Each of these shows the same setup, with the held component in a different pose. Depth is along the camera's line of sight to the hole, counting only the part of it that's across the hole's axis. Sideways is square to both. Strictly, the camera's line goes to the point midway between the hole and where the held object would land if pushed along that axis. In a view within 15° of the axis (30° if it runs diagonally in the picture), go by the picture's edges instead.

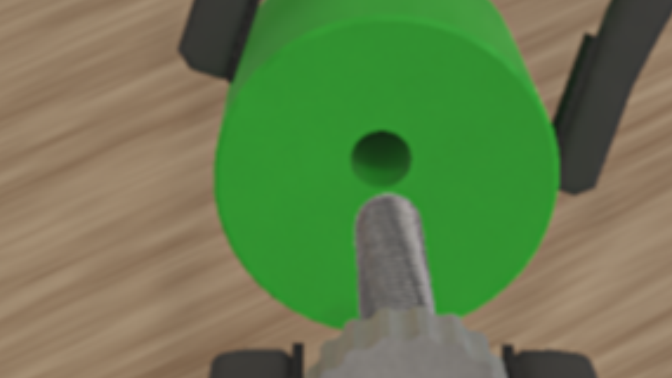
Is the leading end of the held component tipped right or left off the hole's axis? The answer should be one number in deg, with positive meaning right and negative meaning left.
0
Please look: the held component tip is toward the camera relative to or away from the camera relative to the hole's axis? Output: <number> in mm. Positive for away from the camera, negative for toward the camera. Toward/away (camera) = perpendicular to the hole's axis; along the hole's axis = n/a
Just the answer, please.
0
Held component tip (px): (387, 223)

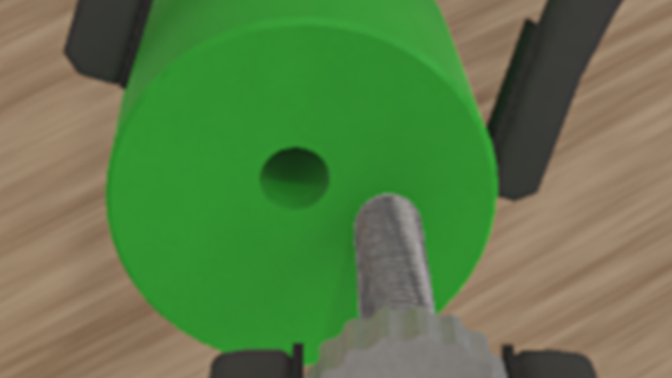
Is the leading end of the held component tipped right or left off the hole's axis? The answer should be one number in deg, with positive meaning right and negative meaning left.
2
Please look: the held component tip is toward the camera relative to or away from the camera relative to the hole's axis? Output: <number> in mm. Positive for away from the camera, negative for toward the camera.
7
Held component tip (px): (387, 223)

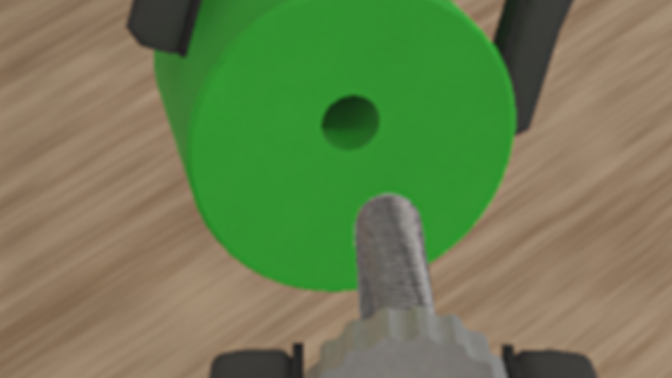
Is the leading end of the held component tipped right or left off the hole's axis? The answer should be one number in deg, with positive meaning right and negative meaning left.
10
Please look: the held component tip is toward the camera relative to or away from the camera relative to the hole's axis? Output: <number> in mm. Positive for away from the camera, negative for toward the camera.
0
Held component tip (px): (387, 223)

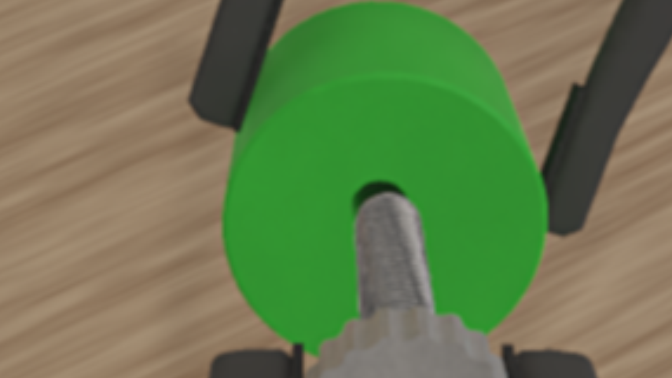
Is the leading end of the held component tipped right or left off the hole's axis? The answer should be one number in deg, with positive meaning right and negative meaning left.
0
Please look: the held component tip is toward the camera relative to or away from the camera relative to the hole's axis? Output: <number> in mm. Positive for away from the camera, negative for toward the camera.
-10
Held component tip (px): (387, 223)

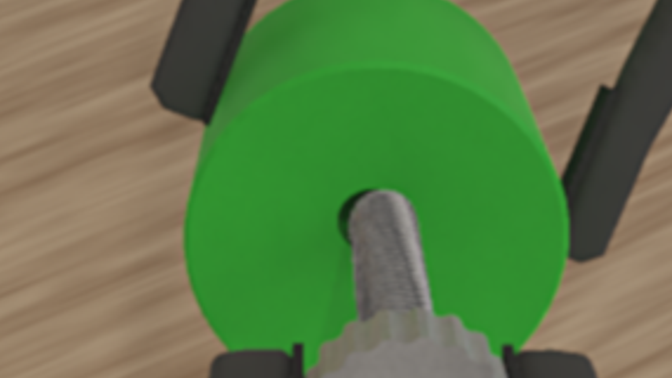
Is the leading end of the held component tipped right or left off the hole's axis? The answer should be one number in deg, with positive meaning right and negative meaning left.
-1
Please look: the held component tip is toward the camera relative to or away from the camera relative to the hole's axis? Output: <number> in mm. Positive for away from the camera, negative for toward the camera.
0
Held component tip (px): (383, 219)

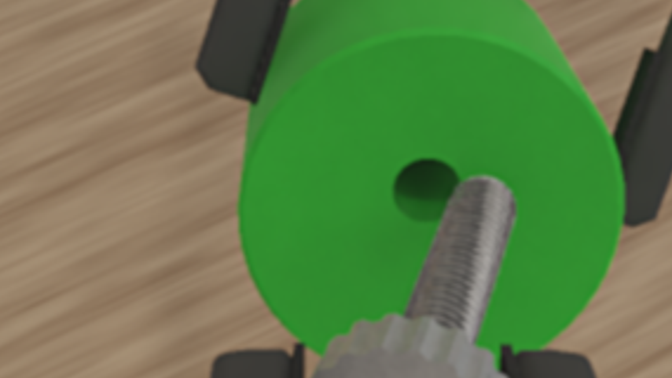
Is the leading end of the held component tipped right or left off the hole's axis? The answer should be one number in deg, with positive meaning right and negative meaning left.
17
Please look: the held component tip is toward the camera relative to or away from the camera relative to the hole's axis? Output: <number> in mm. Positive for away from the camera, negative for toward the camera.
3
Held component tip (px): (484, 204)

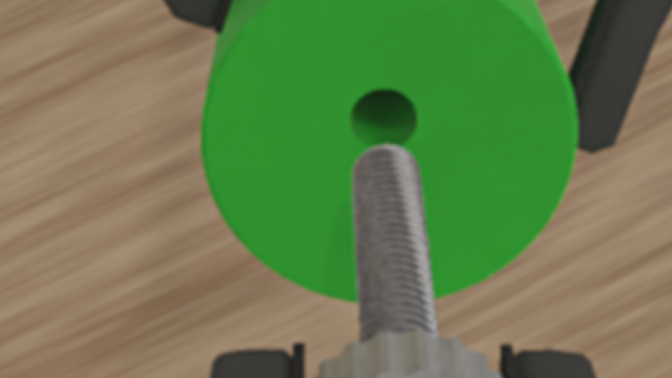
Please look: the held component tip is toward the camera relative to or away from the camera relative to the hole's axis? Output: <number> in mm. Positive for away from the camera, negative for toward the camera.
3
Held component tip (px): (385, 171)

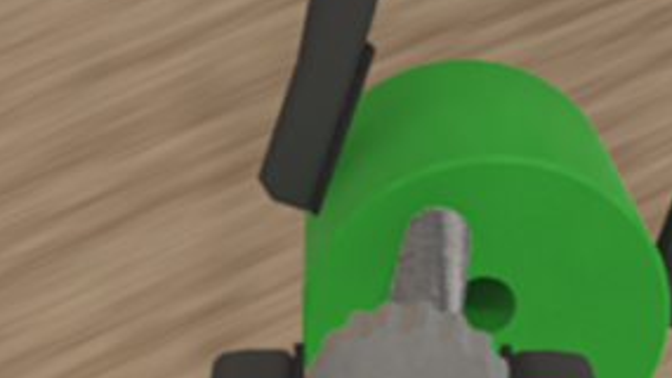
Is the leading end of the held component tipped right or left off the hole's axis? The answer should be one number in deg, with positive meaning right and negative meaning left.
7
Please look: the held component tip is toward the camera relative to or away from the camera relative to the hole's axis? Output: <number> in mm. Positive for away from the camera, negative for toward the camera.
-11
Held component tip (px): (438, 236)
